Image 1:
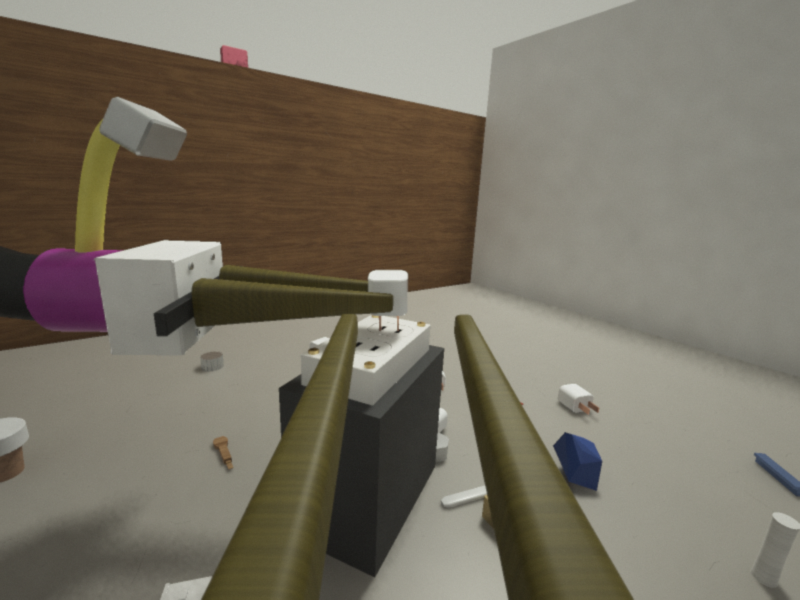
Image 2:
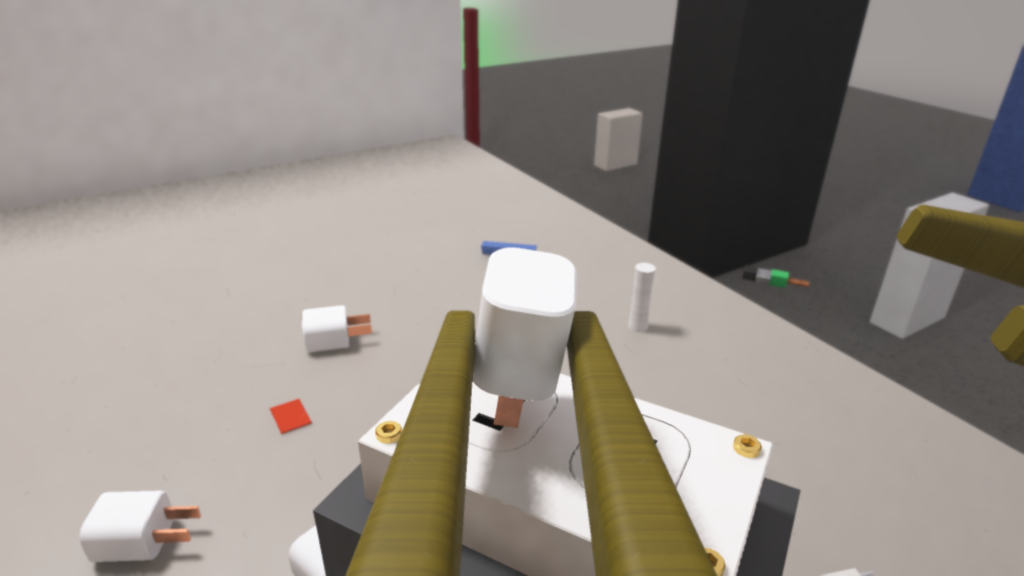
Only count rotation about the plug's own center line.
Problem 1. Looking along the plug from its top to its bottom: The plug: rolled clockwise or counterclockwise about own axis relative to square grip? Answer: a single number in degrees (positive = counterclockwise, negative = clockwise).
-5

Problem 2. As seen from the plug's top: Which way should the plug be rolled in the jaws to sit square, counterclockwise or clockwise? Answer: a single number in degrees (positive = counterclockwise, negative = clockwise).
5
